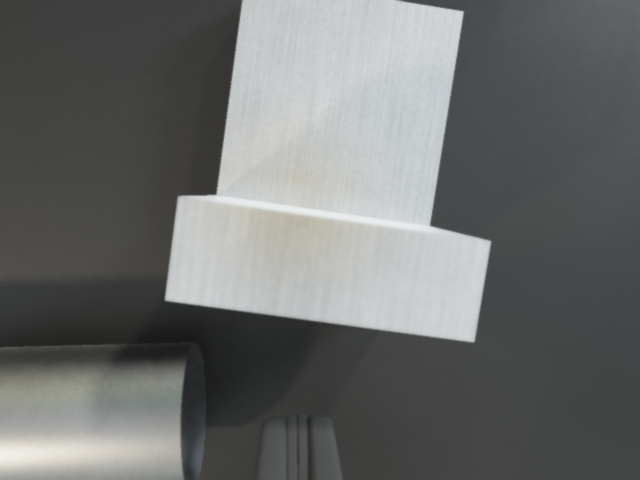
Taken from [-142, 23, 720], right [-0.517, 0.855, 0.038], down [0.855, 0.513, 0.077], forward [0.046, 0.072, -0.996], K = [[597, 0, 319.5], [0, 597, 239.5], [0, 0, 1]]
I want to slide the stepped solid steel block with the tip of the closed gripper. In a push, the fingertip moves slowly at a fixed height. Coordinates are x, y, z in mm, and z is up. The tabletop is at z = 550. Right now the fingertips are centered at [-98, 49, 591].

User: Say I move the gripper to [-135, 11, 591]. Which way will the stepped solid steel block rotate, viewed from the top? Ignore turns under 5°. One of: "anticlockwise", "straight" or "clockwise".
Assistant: clockwise

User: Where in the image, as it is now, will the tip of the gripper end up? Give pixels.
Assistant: [233, 190]

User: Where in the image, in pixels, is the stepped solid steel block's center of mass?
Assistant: [328, 183]

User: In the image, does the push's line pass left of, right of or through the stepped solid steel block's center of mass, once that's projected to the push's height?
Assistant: Left of it

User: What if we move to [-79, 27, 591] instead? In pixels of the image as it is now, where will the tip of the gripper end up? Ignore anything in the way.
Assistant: [164, 448]

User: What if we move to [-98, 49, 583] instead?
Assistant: [297, 413]

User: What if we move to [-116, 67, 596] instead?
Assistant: [413, 403]

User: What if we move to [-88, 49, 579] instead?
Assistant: [277, 439]

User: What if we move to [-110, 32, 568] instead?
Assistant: [266, 318]
